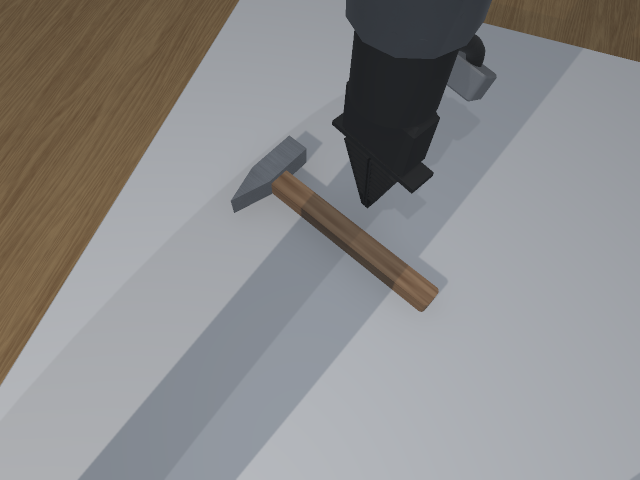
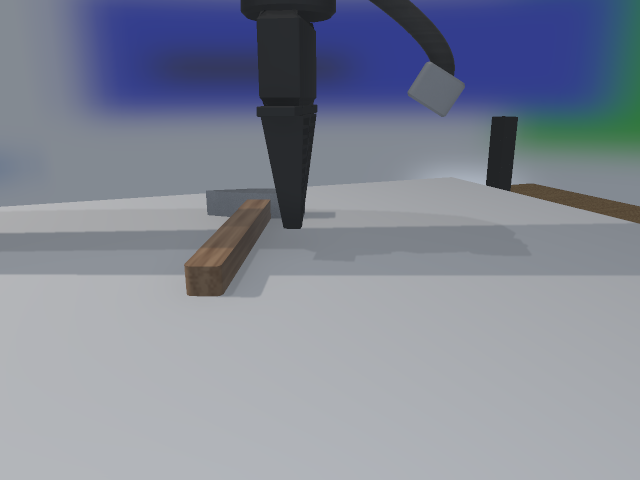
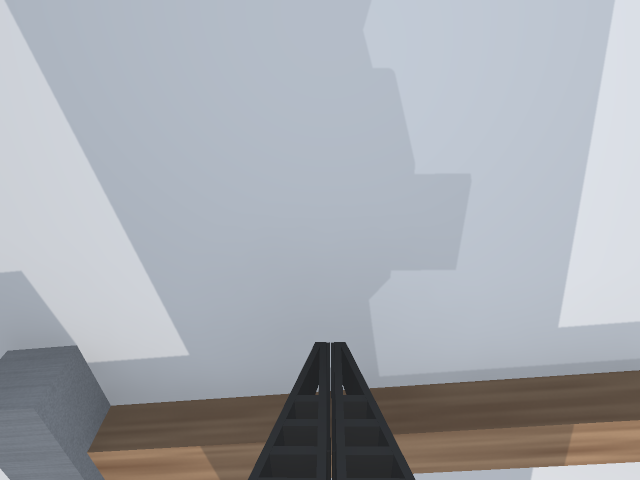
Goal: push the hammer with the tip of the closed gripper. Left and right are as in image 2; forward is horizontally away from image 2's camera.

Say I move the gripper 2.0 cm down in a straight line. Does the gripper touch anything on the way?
Yes.
